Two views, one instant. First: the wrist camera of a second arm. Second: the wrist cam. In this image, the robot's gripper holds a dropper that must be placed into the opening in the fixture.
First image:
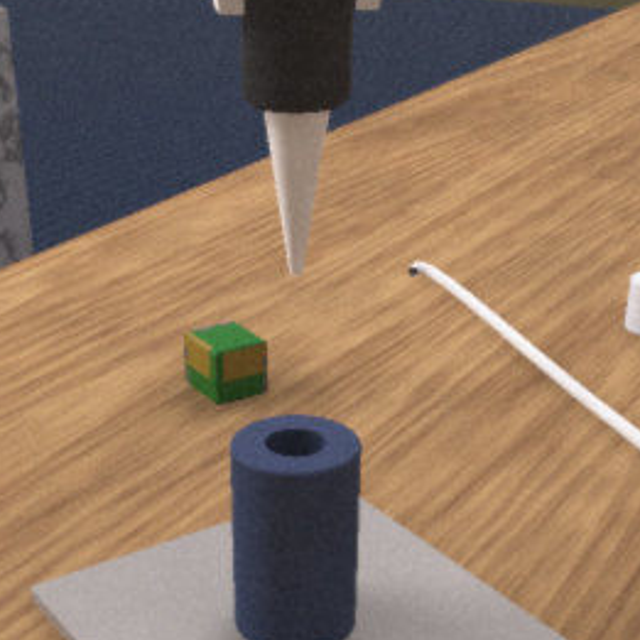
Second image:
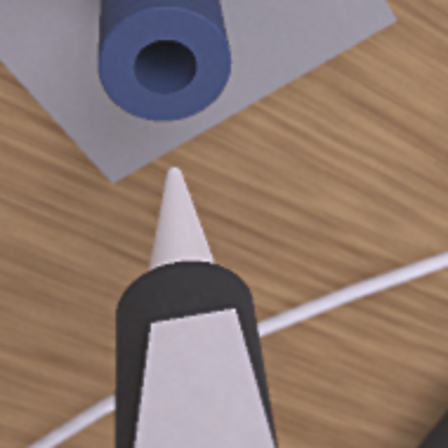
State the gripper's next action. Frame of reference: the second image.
It's lined up and straight, so push it straight in.
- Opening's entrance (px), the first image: [295, 442]
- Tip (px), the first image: [296, 273]
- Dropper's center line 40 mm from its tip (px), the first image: [297, 18]
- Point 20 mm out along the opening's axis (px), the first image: [295, 338]
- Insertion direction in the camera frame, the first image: [0.01, 0.86, 0.51]
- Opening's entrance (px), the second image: [165, 67]
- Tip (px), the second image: [174, 173]
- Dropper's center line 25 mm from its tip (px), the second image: [183, 291]
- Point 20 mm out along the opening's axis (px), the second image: [170, 129]
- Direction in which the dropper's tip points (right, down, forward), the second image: [-0.18, -0.50, 0.85]
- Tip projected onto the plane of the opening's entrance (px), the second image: [165, 67]
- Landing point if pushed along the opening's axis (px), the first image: [295, 442]
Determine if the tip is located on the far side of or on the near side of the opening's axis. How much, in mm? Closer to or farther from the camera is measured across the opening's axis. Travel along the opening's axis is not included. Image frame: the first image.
0.0 mm
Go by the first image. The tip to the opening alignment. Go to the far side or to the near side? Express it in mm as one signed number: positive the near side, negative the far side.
0.0
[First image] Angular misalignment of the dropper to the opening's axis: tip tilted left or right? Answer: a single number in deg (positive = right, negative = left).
0.0
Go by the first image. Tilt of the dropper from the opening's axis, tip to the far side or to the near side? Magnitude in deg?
0.0°
